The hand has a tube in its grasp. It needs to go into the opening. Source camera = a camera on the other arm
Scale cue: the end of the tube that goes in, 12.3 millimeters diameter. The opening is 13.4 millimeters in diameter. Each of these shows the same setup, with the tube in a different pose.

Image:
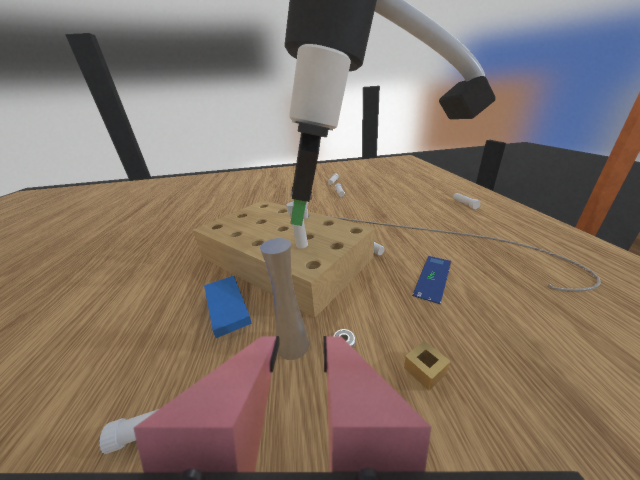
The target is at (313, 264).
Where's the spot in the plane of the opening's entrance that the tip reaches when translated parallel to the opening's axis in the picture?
(302, 246)
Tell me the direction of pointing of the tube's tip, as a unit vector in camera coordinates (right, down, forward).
[0.14, 0.90, 0.41]

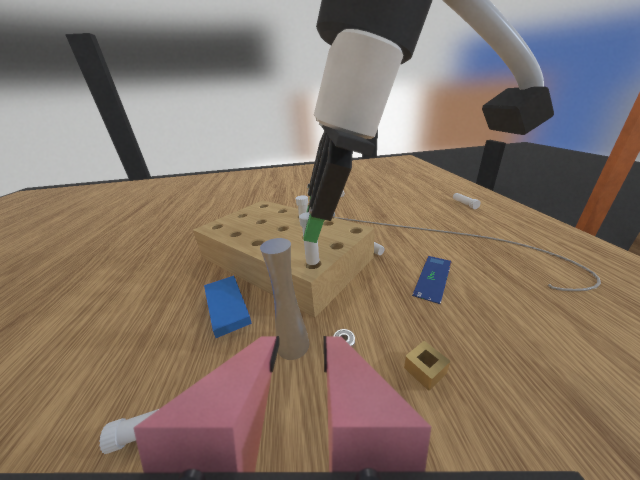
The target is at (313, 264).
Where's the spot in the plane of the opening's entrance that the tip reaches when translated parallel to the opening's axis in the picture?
(313, 264)
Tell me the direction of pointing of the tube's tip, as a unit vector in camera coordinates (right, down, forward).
[0.06, 0.87, 0.49]

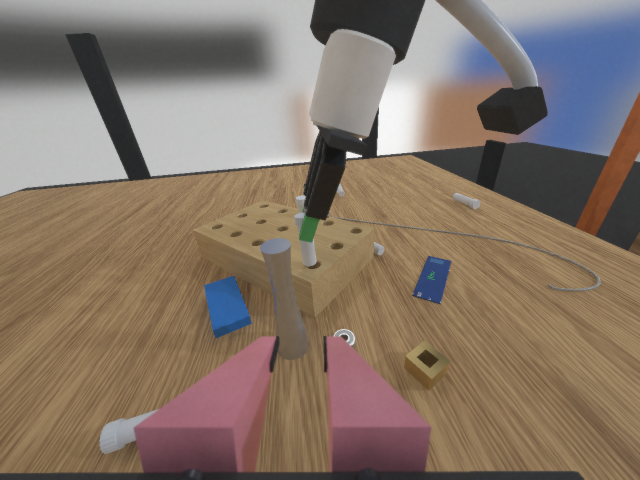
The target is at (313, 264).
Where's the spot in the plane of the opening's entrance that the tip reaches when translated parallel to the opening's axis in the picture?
(310, 266)
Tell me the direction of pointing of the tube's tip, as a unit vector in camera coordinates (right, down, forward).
[0.10, 0.91, 0.40]

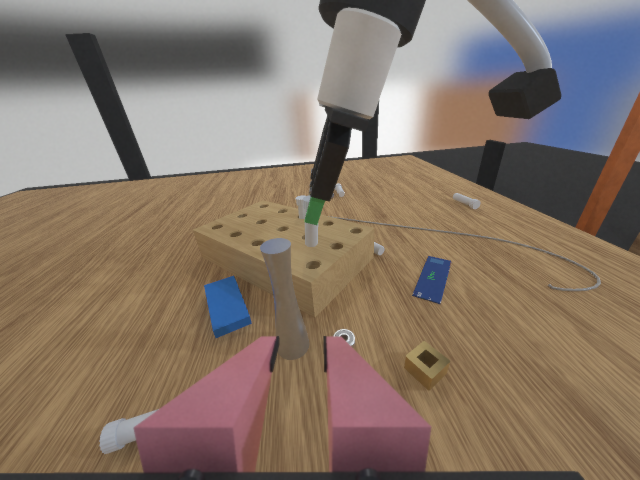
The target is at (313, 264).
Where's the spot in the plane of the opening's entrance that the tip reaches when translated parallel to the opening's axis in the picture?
(312, 255)
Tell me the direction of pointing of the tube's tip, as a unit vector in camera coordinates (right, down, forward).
[-0.03, 0.84, 0.53]

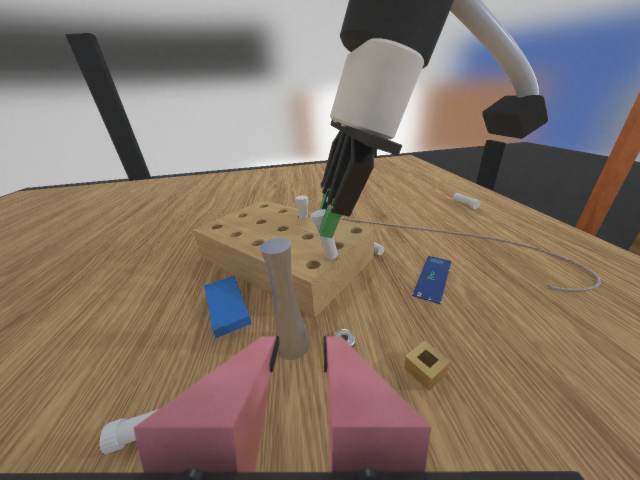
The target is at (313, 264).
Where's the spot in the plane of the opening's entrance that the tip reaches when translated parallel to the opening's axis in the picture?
(331, 257)
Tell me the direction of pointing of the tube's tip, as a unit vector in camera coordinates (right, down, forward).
[0.25, 0.84, 0.48]

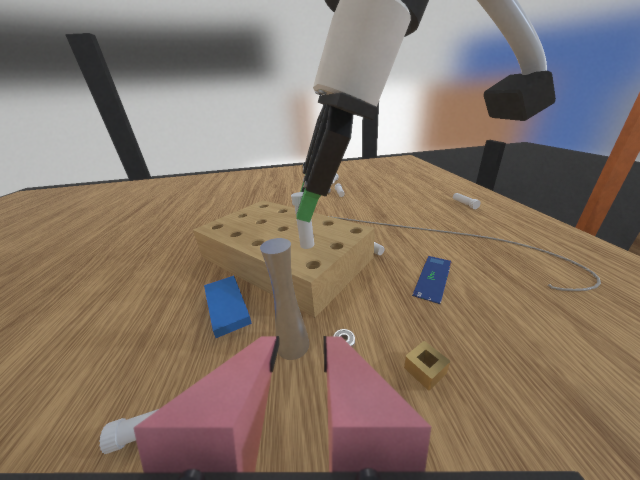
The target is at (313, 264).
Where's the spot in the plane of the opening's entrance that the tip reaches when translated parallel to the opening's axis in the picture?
(309, 266)
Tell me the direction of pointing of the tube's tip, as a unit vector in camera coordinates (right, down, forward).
[0.10, 0.91, 0.39]

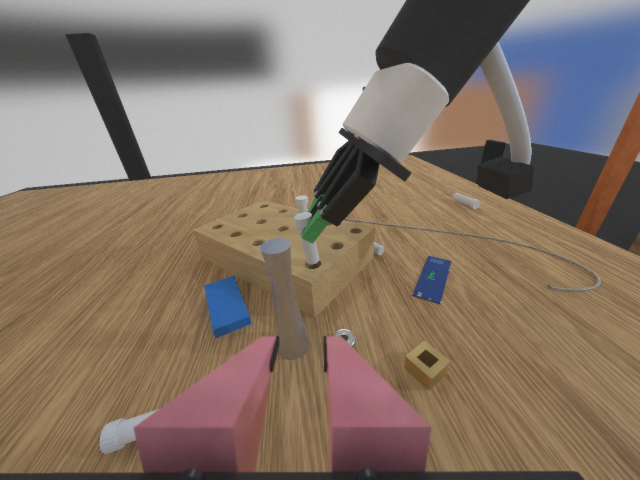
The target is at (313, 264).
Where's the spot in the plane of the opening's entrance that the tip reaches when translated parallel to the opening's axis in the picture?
(313, 263)
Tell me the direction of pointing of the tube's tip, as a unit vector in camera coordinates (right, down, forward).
[0.17, 0.86, 0.47]

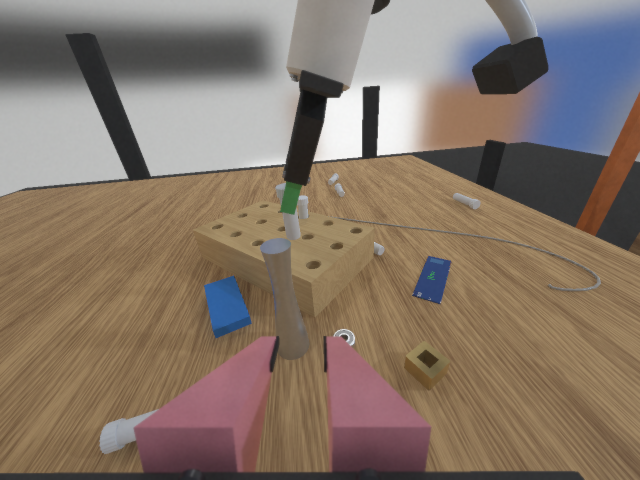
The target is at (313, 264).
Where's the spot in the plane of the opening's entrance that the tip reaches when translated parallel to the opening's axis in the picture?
(297, 264)
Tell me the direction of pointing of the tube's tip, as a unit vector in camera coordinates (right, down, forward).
[0.09, 0.85, 0.52]
